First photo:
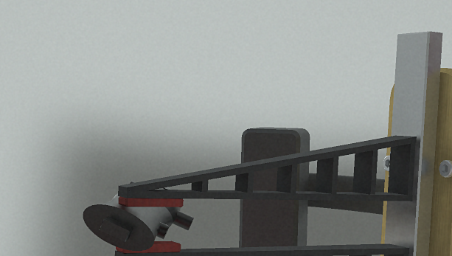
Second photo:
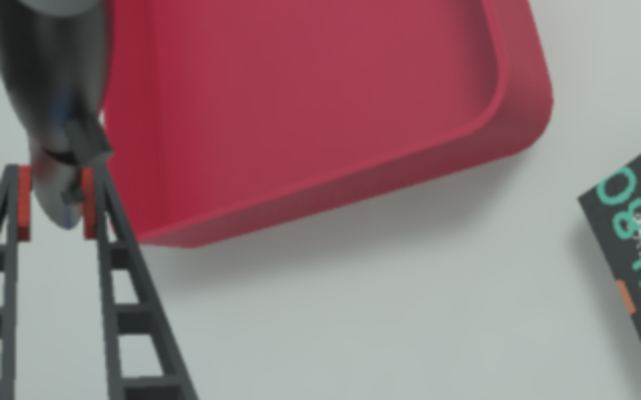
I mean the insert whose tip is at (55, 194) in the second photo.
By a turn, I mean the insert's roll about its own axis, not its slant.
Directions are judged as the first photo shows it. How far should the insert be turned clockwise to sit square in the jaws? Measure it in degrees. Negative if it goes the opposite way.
-20.9
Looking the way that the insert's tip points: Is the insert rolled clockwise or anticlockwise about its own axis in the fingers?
Anticlockwise
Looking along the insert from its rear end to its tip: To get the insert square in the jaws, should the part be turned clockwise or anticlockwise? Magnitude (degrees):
20.9° clockwise
